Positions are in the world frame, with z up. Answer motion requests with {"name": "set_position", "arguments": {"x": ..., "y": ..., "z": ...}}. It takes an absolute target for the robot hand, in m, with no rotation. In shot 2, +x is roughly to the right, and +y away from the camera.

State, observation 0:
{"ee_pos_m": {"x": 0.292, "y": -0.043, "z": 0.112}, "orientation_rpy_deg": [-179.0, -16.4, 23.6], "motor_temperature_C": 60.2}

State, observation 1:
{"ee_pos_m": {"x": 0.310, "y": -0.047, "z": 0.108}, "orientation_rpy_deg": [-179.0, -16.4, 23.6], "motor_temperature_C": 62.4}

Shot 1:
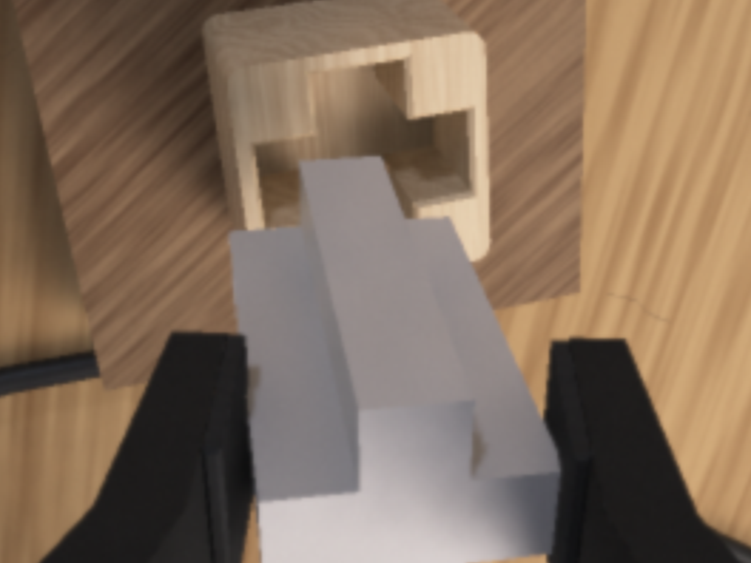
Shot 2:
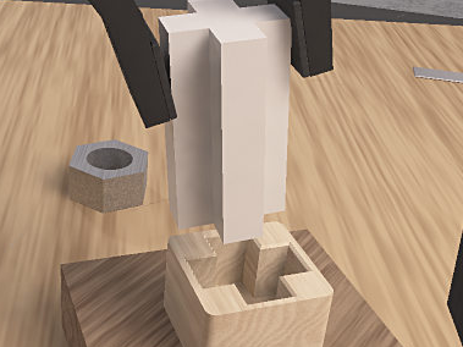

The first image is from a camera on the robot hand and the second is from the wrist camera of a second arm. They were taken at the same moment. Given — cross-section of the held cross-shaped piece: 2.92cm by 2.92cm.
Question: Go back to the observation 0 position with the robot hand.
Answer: {"name": "set_position", "arguments": {"x": 0.292, "y": -0.043, "z": 0.112}}
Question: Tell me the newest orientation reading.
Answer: [-179.0, -16.4, 23.6]
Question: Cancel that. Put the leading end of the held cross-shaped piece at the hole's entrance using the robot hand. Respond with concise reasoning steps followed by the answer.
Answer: Now at {"x": 0.310, "y": -0.047, "z": 0.108}
Move by {"x": 0.007, "y": 0.006, "z": -0.021}
x: 0.310 + 0.007 = 0.317
y: -0.047 + 0.006 = -0.041
z: 0.108 - 0.021 = 0.087
So: {"name": "set_position", "arguments": {"x": 0.317, "y": -0.041, "z": 0.087}}
